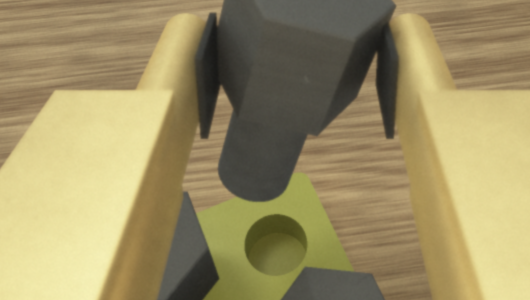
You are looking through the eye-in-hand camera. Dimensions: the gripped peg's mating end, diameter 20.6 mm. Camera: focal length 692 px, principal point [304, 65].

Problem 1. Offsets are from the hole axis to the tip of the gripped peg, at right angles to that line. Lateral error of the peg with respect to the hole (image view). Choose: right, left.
Left

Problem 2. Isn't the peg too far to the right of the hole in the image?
No

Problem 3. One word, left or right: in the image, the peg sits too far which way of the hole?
left

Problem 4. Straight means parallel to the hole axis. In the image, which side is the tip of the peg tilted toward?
Left

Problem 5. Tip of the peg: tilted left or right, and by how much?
Left by 16.5°

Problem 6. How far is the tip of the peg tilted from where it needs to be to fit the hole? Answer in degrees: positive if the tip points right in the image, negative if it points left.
-16.5°

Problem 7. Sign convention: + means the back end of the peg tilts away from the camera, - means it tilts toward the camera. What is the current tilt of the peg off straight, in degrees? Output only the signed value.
+12.4
